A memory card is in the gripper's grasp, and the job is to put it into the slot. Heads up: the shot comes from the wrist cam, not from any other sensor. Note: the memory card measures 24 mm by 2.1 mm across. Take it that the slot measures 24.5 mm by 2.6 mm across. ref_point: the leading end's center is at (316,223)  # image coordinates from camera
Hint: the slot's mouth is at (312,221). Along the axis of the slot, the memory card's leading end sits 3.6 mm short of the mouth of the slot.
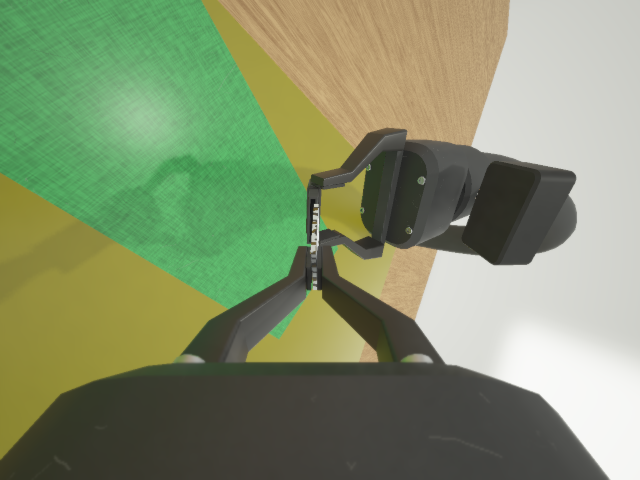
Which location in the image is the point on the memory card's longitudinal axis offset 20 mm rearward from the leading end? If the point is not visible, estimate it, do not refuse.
(315,251)

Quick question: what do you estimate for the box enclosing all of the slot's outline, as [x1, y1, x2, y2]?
[308, 198, 315, 242]

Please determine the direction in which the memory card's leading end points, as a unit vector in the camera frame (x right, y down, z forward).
[0.02, -0.68, 0.74]

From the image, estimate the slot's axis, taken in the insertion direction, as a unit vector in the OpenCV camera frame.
[0.02, -0.46, 0.89]

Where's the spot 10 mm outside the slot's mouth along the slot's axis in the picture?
(311,229)

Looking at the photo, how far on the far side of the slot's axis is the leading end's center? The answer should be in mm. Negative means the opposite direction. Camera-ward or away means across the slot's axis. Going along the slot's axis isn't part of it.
-0.8

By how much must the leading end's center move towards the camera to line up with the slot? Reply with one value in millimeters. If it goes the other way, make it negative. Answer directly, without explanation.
-0.8

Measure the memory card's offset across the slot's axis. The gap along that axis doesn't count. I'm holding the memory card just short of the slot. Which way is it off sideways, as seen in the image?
Right.

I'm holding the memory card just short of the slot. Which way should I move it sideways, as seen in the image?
Left.

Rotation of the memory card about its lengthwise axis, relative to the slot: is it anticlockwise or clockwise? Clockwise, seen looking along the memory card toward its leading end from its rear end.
anticlockwise

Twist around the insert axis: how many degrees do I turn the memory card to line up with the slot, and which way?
3°, clockwise

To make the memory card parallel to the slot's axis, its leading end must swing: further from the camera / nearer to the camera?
further
